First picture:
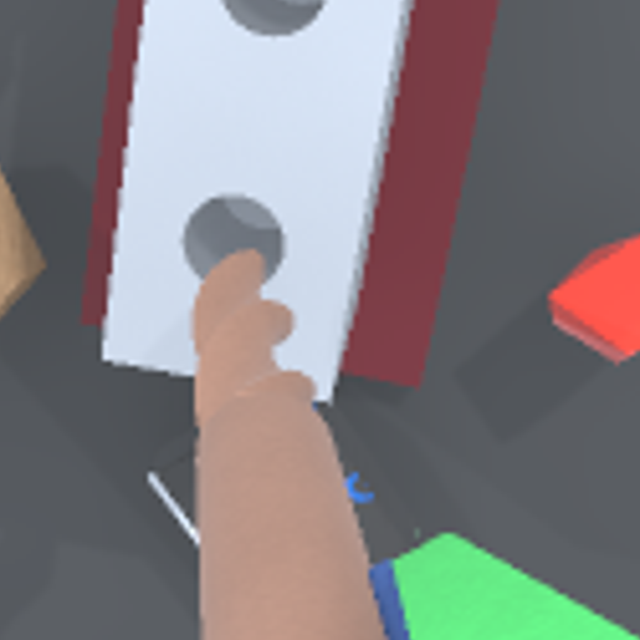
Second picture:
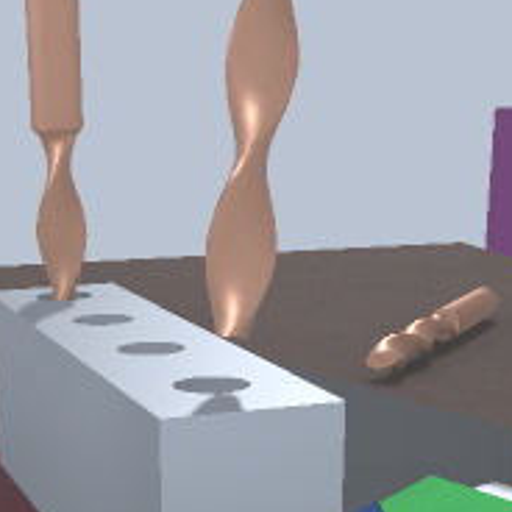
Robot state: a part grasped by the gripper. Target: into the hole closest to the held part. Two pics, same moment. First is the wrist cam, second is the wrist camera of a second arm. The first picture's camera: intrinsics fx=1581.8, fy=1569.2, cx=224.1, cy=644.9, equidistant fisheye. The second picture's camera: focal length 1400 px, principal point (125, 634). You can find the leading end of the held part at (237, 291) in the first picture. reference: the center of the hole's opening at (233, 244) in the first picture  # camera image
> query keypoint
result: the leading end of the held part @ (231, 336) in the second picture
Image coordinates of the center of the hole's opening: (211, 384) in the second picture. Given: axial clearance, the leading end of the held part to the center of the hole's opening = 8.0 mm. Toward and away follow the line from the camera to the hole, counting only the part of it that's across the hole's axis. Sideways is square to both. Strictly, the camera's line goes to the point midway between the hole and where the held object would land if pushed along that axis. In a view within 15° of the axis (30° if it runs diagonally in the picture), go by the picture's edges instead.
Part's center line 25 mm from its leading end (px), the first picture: (245, 342)
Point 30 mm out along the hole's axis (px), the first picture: (188, 325)
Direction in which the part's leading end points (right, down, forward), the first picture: [-0.03, -0.42, 0.91]
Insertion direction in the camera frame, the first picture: [0.16, -0.52, 0.84]
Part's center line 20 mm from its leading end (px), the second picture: (246, 204)
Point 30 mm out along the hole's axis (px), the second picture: (210, 189)
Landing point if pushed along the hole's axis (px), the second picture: (231, 387)
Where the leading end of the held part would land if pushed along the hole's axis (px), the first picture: (247, 271)

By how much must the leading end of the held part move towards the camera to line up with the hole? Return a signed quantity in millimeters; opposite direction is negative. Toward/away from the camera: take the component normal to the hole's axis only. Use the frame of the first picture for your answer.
2.3

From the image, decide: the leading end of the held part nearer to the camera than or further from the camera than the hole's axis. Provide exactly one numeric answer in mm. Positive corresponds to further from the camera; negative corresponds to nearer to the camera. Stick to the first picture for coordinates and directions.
2.3

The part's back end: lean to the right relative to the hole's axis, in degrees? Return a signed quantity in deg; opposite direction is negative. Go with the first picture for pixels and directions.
7

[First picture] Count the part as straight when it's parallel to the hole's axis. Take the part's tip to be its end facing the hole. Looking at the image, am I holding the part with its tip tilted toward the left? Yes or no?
Yes

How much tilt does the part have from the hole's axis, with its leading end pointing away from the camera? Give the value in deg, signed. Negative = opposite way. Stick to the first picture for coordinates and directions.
11

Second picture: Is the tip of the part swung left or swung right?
It's swung left.

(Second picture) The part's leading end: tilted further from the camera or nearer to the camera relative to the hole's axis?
Nearer

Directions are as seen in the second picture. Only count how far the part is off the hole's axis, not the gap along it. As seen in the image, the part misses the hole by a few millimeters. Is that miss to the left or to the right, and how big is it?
To the right, 3.2 mm

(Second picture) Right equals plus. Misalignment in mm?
3.2 mm
